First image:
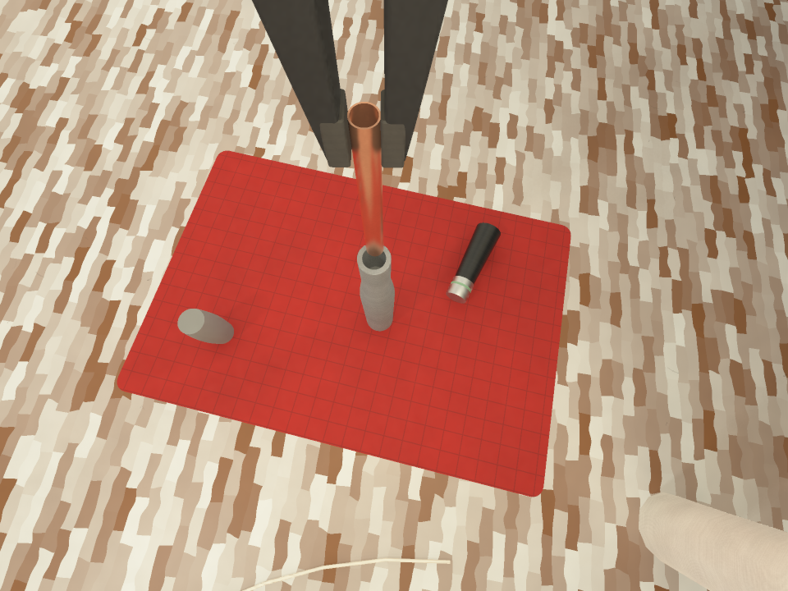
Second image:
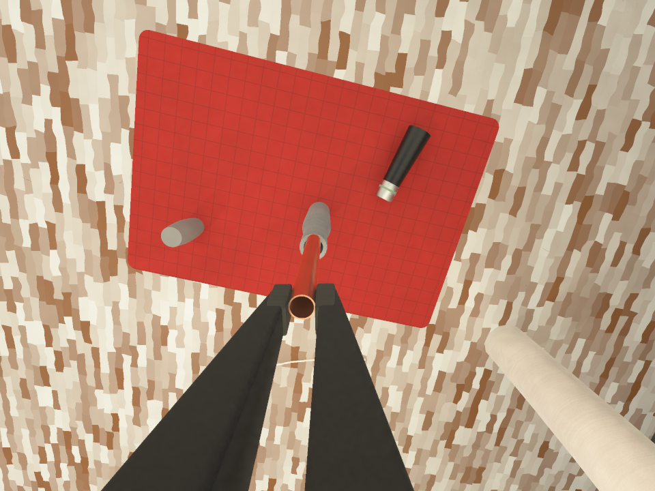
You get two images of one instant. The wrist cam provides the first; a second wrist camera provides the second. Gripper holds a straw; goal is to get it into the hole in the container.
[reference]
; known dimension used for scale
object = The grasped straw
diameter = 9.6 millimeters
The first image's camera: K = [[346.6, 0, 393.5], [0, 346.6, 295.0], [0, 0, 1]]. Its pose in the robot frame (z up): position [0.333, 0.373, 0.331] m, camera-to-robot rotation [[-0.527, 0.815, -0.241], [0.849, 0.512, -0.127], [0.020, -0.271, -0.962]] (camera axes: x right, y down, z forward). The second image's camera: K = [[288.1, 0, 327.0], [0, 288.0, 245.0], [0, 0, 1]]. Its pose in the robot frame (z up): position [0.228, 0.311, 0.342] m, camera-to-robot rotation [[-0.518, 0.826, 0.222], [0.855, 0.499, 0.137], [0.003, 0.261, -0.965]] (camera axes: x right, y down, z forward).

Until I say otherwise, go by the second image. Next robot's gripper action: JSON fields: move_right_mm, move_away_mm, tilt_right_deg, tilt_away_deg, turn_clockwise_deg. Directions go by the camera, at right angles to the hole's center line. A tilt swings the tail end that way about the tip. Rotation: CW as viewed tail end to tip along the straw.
{"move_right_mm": 0.5, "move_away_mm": 4.9, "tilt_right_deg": 0, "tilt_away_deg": 0, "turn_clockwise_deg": 0}
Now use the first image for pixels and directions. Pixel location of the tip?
(374, 248)
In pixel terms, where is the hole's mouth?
(374, 258)
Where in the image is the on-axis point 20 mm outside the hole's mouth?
(372, 242)
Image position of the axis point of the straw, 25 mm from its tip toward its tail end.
(373, 226)
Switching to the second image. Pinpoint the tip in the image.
(313, 241)
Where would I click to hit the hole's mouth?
(313, 247)
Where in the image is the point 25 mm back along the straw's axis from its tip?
(311, 252)
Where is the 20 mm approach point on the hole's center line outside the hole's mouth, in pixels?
(311, 256)
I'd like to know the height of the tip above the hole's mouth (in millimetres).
2.6
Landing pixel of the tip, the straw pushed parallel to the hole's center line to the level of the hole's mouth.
(313, 240)
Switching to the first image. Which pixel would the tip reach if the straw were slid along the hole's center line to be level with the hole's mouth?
(375, 250)
